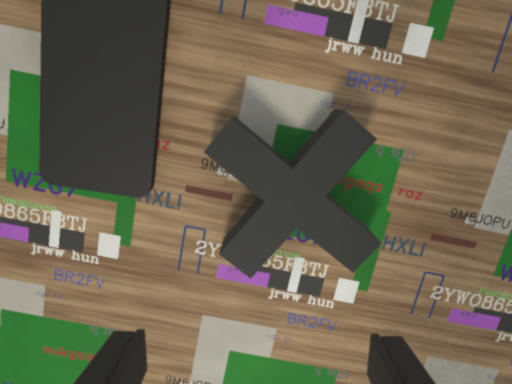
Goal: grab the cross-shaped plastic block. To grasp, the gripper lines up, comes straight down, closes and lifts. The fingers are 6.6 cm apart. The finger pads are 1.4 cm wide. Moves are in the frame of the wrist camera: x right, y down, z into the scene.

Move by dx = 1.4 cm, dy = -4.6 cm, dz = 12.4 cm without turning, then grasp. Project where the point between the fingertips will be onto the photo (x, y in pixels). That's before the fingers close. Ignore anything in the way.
[278, 194]

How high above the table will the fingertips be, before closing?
0.9 cm

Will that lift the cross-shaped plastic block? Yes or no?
No
